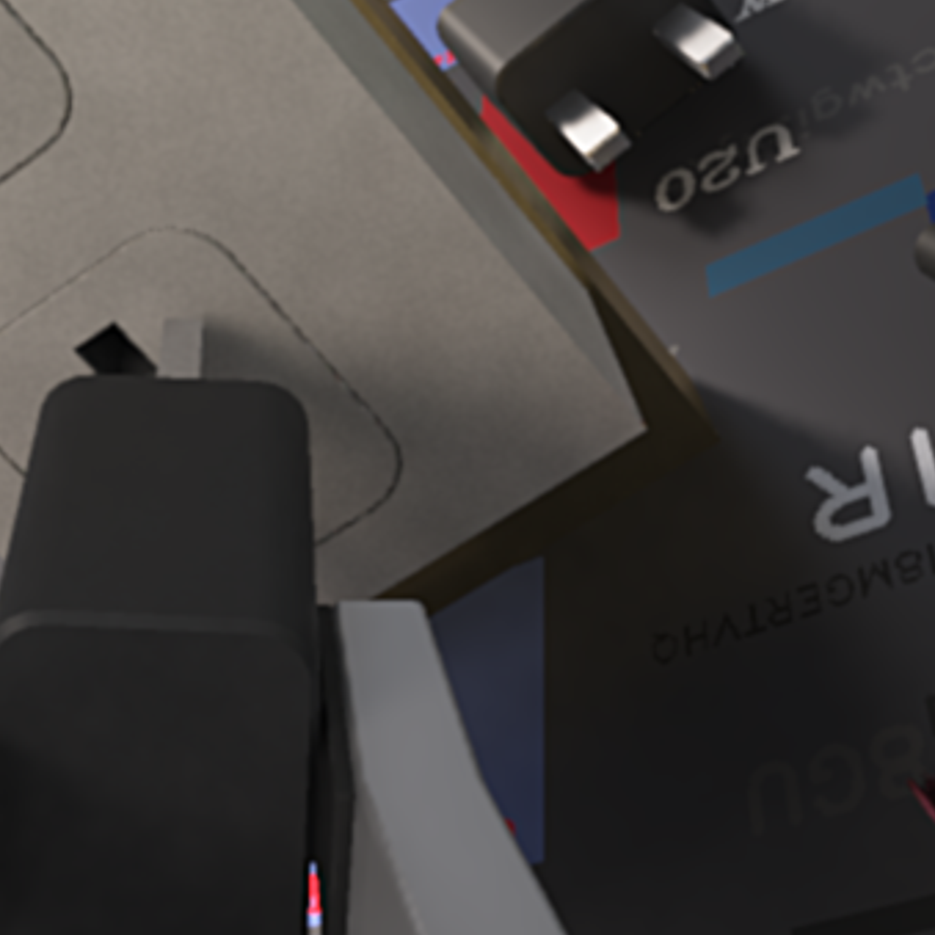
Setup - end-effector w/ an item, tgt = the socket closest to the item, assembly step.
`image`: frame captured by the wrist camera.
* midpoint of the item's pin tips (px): (182, 435)
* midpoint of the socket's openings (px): (181, 428)
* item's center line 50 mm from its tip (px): (151, 797)
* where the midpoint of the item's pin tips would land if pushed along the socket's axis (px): (181, 428)
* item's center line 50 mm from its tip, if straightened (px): (188, 832)
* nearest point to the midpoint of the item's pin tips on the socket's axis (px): (181, 435)
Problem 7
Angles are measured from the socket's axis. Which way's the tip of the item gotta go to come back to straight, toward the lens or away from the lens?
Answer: Toward
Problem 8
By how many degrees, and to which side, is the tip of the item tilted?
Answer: 3° to the right
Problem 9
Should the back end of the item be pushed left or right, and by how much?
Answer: Right, 3°
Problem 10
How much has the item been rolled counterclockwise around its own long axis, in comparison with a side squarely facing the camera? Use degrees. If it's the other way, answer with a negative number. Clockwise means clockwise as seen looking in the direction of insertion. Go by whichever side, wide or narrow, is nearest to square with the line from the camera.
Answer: 4
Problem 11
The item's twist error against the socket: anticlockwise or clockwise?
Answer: The twist error is clockwise.
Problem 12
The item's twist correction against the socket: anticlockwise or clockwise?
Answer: The twist correction is anticlockwise.
